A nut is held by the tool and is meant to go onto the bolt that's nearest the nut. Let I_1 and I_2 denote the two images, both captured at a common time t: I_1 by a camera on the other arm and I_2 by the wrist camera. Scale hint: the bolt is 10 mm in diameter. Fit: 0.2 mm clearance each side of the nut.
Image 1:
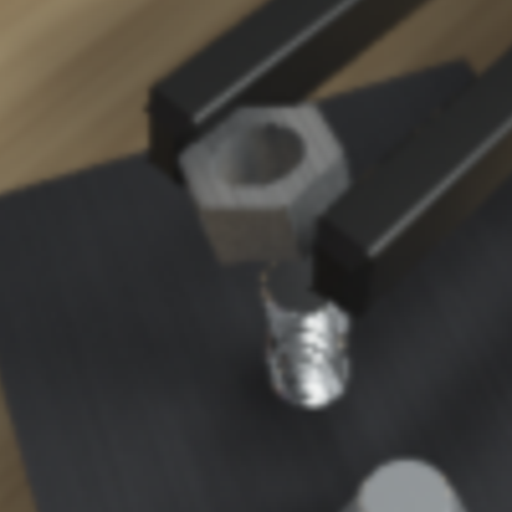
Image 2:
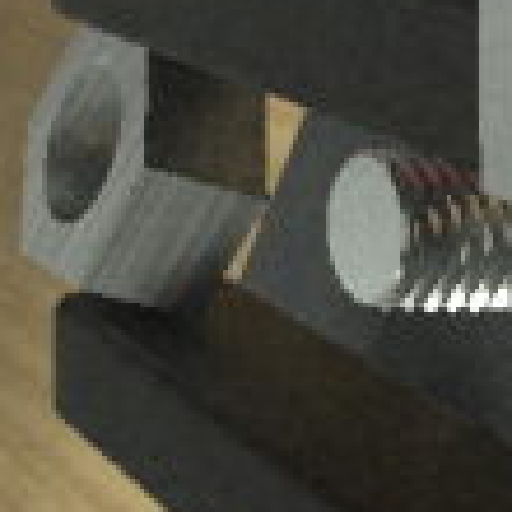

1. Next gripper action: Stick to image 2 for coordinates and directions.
Swing the nut's back end 12° down in the image, pivoting on its leading end. Move the nut 2.9 mm down in the image. Then slide it straight on.
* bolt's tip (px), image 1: [303, 282]
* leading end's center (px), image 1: [275, 212]
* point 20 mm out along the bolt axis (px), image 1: [296, 168]
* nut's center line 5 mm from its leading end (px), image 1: [265, 179]
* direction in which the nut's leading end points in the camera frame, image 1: [0.17, 0.72, 0.67]
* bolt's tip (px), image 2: [363, 228]
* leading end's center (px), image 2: [201, 173]
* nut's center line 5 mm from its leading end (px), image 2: [131, 154]
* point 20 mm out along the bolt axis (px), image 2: [77, 218]
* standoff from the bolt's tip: 11.5 mm
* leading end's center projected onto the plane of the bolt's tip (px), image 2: [361, 180]
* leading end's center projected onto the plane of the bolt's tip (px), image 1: [280, 274]
